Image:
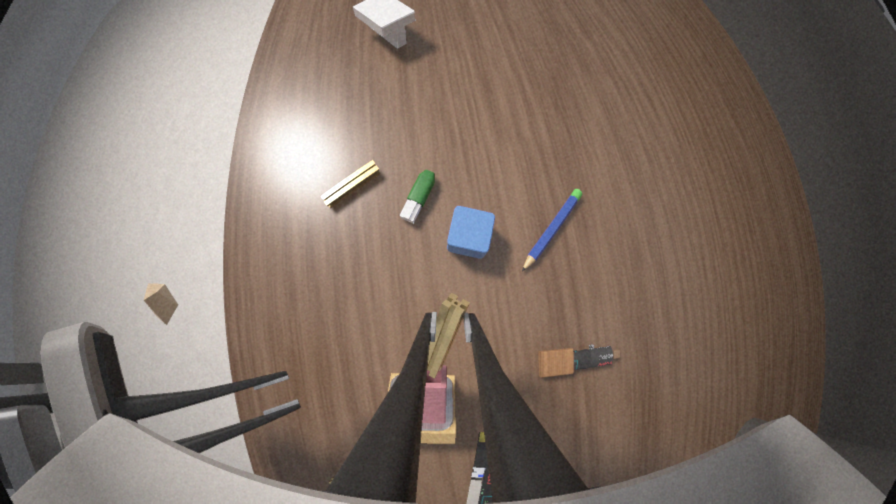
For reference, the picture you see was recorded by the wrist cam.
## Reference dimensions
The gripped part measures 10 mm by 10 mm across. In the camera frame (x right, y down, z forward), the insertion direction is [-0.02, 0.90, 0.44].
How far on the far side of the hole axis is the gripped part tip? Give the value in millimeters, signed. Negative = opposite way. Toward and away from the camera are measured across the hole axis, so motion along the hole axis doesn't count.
-3.7
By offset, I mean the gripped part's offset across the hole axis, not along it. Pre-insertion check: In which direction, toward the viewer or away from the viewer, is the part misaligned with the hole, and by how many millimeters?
Toward the viewer, 3.7 mm
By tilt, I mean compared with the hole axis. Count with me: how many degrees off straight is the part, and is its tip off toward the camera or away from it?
8 degrees, away from the camera.
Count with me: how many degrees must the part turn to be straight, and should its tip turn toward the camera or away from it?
8 degrees, toward the camera.
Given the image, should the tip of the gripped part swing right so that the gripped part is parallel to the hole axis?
yes
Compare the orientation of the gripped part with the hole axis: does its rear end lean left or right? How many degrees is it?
right, 13°
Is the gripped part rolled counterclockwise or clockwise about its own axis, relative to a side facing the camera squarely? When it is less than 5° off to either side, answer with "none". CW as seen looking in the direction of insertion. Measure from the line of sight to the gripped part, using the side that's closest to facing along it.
clockwise
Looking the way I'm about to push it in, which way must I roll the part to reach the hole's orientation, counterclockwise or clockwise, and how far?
Counterclockwise, 26°.
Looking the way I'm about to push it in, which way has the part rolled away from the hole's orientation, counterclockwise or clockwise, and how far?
Clockwise, 26°.
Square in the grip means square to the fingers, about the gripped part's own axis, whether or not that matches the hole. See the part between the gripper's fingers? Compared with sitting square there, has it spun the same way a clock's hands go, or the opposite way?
It has spun the same way as a clock's hands, by 27°.
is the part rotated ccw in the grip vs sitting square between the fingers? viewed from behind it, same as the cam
no
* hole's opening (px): (431, 375)
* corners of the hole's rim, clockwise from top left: (422, 368), (441, 368), (441, 383), (420, 382)
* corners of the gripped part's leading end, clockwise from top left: (427, 358), (442, 367), (434, 378), (419, 369)
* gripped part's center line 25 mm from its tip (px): (441, 341)
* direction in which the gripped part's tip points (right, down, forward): [-0.25, 0.81, 0.53]
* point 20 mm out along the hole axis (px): (430, 352)
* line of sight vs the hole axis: 41°
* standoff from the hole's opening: 10.5 mm
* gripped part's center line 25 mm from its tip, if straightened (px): (430, 336)
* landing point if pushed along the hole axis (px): (431, 380)
